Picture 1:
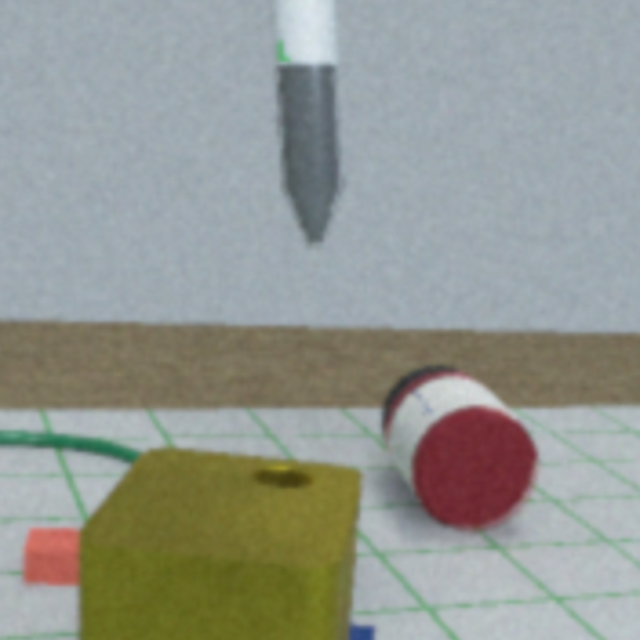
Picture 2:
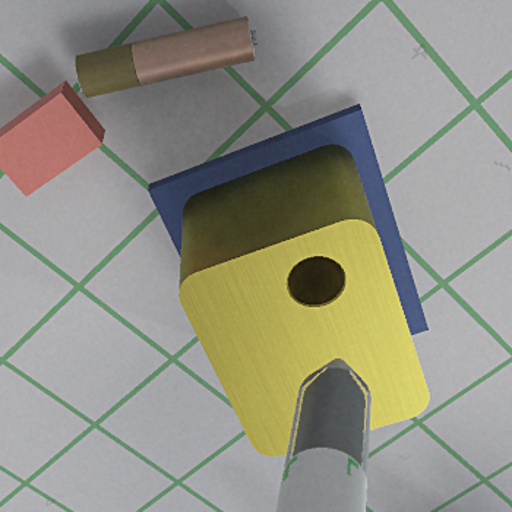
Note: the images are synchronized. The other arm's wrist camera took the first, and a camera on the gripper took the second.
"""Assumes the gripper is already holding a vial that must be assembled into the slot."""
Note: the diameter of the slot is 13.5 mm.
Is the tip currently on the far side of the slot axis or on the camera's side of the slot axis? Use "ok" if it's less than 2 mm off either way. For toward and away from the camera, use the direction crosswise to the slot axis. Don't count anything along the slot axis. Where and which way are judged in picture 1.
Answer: Far side
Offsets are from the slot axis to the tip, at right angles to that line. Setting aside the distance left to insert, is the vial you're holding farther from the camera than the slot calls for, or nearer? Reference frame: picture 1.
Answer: Farther
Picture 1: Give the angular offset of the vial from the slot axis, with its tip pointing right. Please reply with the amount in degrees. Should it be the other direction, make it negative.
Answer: 7
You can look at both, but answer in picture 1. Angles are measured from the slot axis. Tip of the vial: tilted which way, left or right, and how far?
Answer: 7° to the right
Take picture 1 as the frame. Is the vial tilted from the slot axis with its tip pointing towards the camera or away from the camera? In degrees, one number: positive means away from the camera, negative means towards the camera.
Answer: -10
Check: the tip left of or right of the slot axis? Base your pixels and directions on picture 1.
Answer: Right
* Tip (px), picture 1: (315, 246)
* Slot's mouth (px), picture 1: (282, 477)
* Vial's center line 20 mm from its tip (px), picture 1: (310, 147)
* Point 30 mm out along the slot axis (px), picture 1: (290, 342)
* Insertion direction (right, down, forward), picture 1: [-0.11, 0.91, 0.40]
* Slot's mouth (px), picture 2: (316, 282)
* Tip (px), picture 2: (338, 365)
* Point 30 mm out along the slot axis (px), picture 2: (330, 356)
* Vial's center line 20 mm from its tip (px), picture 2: (331, 425)
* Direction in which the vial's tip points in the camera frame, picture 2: [0.19, -0.52, 0.83]
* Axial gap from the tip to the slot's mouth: 49 mm
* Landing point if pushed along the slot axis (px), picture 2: (313, 240)
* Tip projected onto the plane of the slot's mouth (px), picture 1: (302, 463)
